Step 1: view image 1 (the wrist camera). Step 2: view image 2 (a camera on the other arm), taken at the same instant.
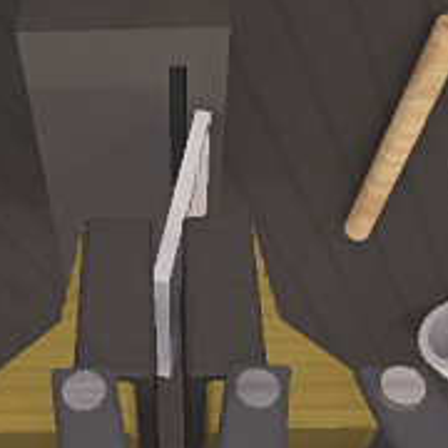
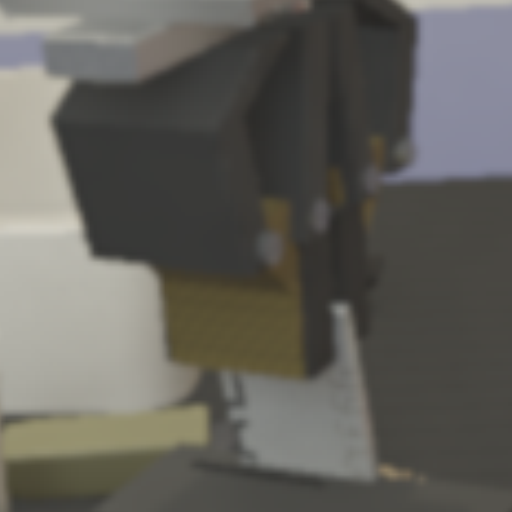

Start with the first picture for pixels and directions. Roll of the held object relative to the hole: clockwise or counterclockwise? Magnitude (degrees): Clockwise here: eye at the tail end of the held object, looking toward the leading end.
0.0°
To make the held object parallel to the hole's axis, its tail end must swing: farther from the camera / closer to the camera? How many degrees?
farther, 1.1°
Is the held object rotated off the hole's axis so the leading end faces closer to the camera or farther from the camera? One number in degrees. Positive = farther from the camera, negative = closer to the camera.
+1.1
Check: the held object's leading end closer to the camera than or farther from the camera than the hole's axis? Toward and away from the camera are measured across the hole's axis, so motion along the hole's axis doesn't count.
farther
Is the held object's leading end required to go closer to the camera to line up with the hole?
yes
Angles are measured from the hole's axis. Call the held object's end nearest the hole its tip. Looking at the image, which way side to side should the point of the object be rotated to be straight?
Left
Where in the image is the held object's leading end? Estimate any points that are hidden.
[201, 167]
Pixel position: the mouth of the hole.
[178, 131]
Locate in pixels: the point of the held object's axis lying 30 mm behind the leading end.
[164, 321]
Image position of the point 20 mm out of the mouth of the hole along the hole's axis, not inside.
[181, 231]
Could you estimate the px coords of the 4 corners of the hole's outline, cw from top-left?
[168, 66], [186, 65], [185, 185], [170, 186]
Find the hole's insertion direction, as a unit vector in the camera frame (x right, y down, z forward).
[0.00, -0.80, 0.60]
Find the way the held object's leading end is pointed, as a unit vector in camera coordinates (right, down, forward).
[0.21, -0.78, 0.58]
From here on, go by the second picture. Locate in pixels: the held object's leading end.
[308, 468]
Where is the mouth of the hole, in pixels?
[256, 473]
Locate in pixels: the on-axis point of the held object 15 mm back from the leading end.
[293, 393]
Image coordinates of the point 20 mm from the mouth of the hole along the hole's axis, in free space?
[247, 360]
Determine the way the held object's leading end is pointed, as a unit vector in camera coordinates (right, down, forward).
[0.17, 0.87, 0.46]
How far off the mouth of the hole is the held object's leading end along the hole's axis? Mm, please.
0 mm
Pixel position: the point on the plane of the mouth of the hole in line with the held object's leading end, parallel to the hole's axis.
[309, 470]
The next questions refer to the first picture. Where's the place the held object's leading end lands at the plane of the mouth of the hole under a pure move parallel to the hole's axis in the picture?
[201, 166]
